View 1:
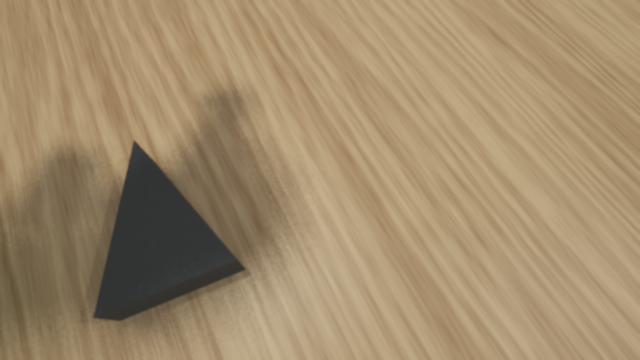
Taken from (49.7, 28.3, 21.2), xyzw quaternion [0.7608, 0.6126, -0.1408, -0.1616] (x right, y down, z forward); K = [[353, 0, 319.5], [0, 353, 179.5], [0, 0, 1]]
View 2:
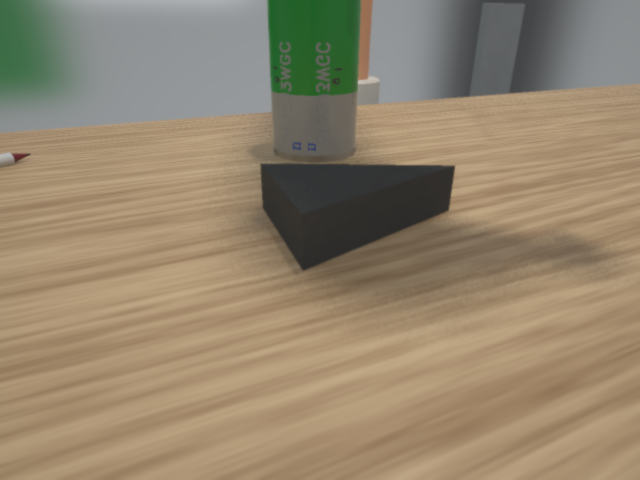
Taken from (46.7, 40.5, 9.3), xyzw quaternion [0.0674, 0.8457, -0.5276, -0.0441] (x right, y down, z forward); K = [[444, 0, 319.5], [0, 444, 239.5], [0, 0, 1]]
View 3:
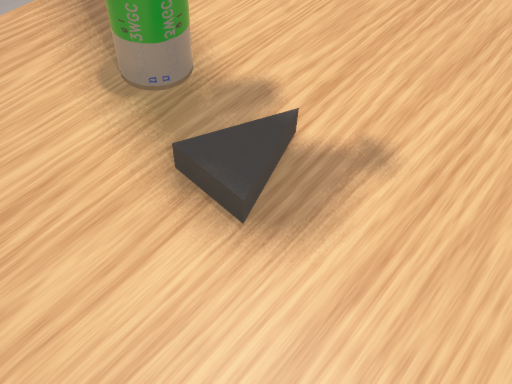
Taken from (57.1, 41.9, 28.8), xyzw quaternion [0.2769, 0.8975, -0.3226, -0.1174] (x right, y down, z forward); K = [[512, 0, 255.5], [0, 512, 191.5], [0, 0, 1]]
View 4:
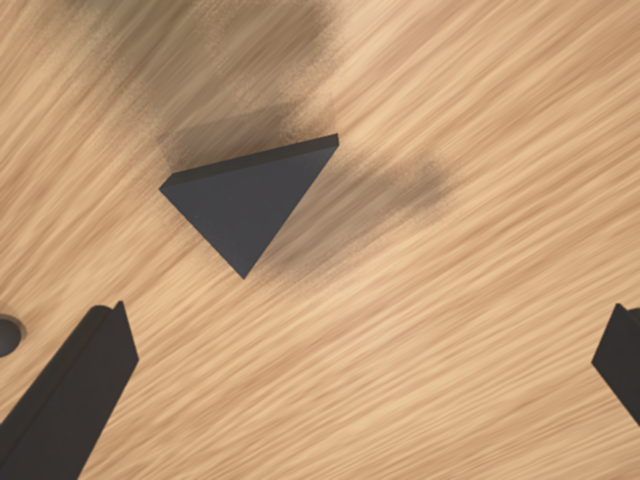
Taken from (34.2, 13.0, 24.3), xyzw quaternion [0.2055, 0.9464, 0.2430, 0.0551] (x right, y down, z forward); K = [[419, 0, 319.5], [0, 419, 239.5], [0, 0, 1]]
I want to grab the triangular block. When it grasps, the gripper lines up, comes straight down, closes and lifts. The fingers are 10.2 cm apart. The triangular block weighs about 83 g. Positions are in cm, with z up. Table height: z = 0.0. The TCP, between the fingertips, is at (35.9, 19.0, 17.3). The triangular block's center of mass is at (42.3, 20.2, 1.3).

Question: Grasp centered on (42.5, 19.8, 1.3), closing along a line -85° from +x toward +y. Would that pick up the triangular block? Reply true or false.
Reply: true
